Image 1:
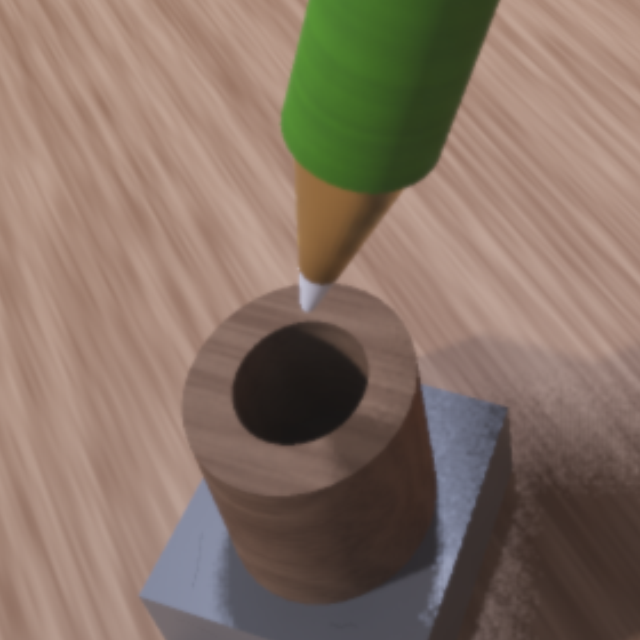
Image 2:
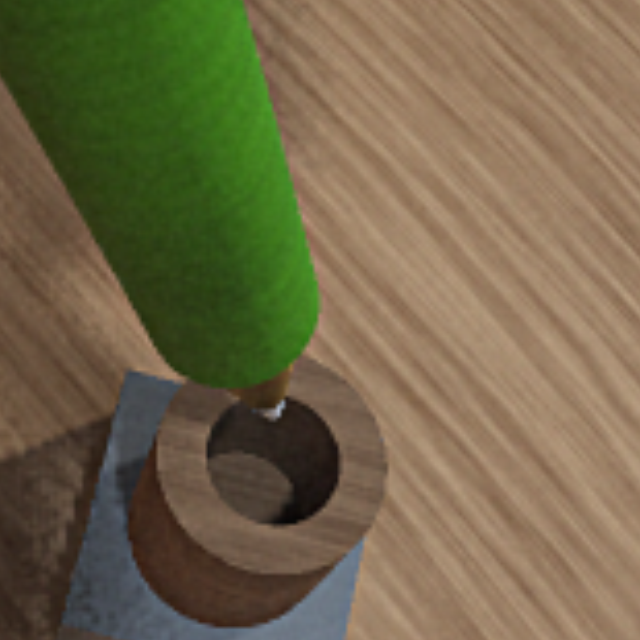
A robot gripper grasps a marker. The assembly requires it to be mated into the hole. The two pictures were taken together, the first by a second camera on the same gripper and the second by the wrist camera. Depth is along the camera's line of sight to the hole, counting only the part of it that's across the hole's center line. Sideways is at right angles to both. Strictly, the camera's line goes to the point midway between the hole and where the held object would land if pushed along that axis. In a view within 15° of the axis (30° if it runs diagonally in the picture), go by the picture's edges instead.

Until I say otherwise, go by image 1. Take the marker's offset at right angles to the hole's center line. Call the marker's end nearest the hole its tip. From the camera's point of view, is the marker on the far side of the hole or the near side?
The near side
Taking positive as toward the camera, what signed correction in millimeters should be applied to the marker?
-1 mm
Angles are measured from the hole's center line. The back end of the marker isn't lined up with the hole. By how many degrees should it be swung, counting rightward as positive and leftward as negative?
-18°
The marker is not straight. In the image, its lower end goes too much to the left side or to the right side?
left
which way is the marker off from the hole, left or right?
right
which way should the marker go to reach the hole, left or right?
left
